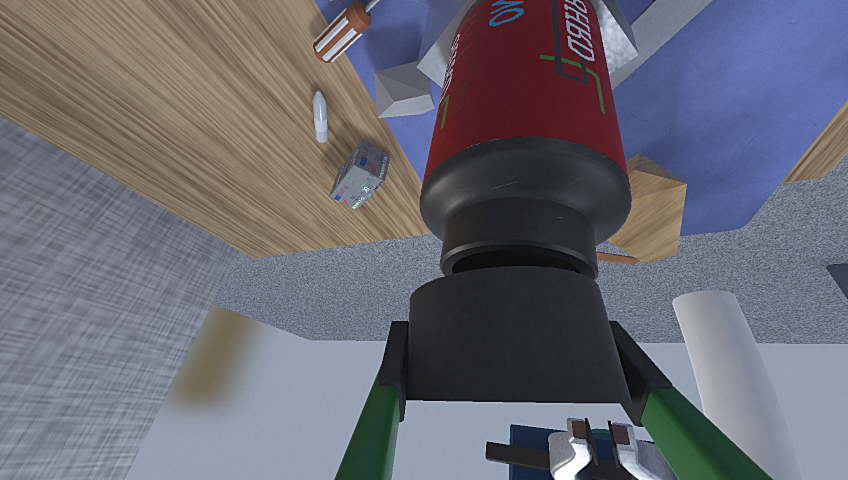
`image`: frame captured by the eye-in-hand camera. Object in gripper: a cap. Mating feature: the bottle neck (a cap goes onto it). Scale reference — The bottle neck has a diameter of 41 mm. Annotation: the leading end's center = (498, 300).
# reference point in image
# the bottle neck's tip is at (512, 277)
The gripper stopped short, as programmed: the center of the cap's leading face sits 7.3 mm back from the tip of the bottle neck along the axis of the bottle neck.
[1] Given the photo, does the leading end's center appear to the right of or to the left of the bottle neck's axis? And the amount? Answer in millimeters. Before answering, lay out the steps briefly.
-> Leading end at (498, 300), bottle neck at (512, 277)
Gap along the axis ≈ 7.3 mm
Pushed straight on, it lands at (500, 275)
Its miss has a component of 12.8 px to the left
Scale that way ≈ 3.78 px/mm
Offset = 12.8 / 3.78 = 3.4 mm
Answer: 3.4 mm left
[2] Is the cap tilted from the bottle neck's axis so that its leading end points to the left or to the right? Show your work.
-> Leading end at (498, 300)
20 mm back along its center line: (508, 385)
If it were straight, that would be at (494, 384)
The difference has a component of 13.7 px to the right
At about 4.51 px/mm, that's 13.7 / 4.51 = 3.0 mm
Its tail end leans asin(3.0 / 20) = 9° that way, so its leading end points to the left
Answer: Left
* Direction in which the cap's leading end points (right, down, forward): [0.01, -0.88, 0.47]
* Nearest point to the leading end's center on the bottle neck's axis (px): (512, 303)
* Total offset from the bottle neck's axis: 3.6 mm
